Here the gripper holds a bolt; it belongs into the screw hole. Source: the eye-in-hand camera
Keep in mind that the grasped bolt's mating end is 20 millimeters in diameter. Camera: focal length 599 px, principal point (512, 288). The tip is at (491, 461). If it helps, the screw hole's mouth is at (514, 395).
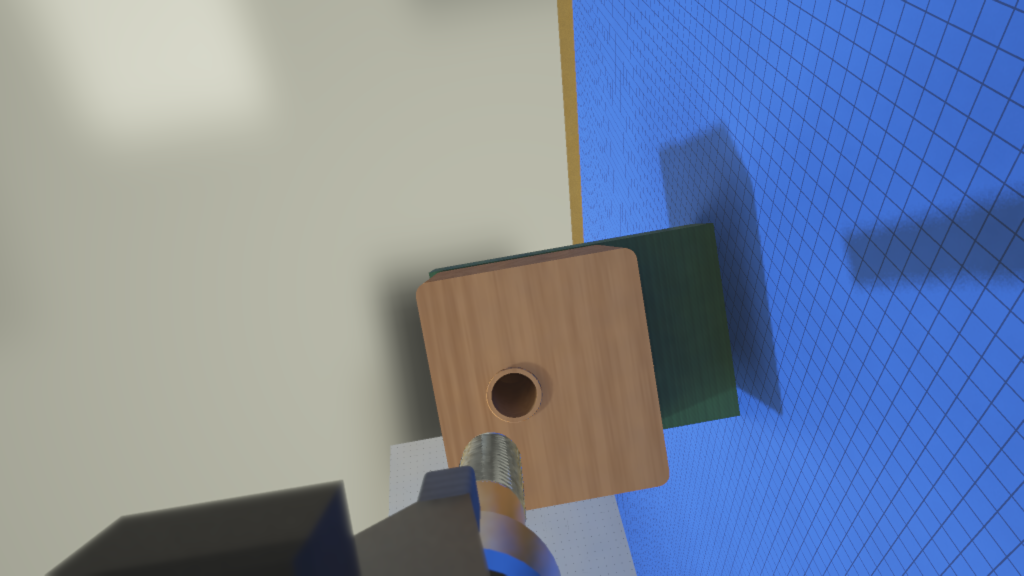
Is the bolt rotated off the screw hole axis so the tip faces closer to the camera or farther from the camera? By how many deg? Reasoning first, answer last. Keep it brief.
If it were straight, the bolt would be seen about 21° from end-on
It's seen about 15° from end-on
Its rear end leans 21 - 15 = 6° closer to the camera, so its tip points farther from the camera
Final answer: 6° farther

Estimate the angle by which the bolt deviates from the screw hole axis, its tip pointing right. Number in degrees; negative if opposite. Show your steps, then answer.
Tip at (491, 461)
50 mm back along its center line: (485, 514)
If it were straight, that would be at (490, 538)
The difference has a component of 4.0 px left
At about 4.08 px/mm, that's 4.0 / 4.08 = 1.0 mm
Its rear end leans asin(1.0 / 50) = 1° that way, so its tip points right
Final answer: 1

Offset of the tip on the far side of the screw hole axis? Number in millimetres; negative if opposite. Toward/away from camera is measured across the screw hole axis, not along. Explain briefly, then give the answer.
Tip at (491, 461), screw hole at (514, 395)
Gap along the axis ≈ 82.9 mm
Pushed straight in, it lands at (491, 393)
Its miss has a component of 3.3 px closer to the camera
Scale that way ≈ 2.1 px/mm
Offset = 3.3 / 2.1 = 1.6 mm
Final answer: -1.6
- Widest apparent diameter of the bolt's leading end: 55 px
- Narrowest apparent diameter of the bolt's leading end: 55 px
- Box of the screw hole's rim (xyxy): [491, 372, 537, 417]
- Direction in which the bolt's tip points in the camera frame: [0.00, 0.03, 1.00]
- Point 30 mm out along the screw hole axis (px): (516, 414)
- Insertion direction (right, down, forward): [-0.03, -0.09, 1.00]
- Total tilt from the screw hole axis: 7°
